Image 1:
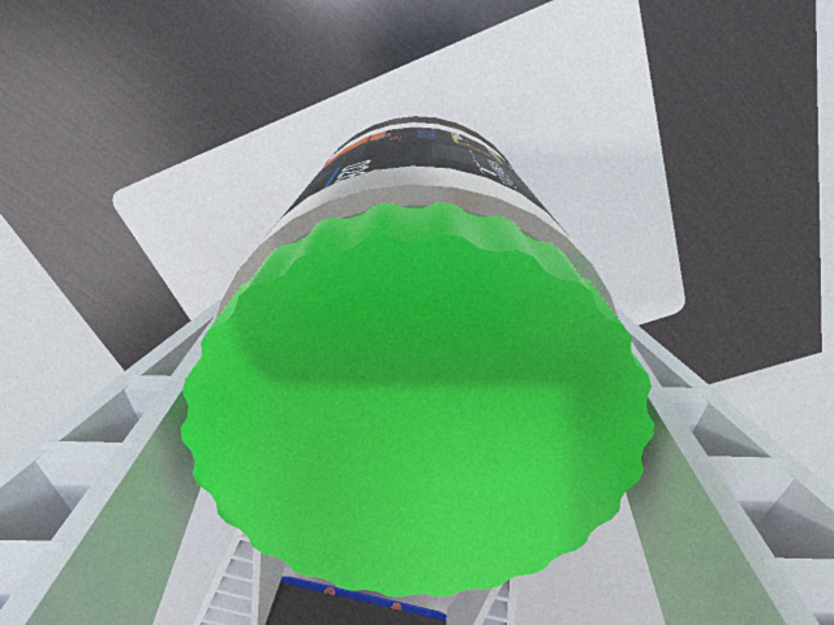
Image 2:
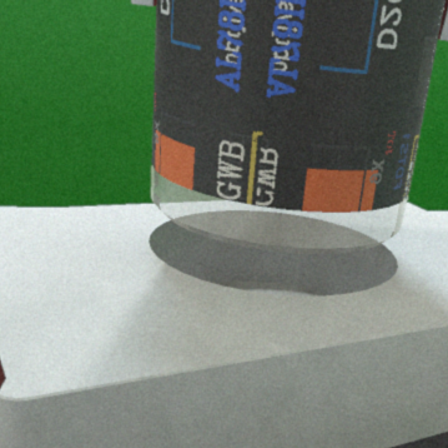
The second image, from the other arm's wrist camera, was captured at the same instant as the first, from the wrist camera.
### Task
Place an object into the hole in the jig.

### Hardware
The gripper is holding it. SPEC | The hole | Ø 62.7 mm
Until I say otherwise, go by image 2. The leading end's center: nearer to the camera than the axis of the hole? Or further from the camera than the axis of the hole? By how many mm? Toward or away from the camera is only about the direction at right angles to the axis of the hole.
0 mm
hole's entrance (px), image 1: x=417, y=234
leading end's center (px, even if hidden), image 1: x=416, y=244
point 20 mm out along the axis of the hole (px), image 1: x=417, y=260
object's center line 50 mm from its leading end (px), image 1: x=417, y=342
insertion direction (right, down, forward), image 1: [0.01, -0.46, 0.89]
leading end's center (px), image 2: x=278, y=212
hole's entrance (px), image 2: x=275, y=247
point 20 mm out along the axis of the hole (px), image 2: x=283, y=168
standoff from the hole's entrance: 9 mm
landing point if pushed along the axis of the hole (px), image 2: x=274, y=246
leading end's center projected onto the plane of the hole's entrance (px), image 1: x=417, y=234

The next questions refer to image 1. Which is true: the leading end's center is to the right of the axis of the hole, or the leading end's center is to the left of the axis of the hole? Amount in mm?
0 mm
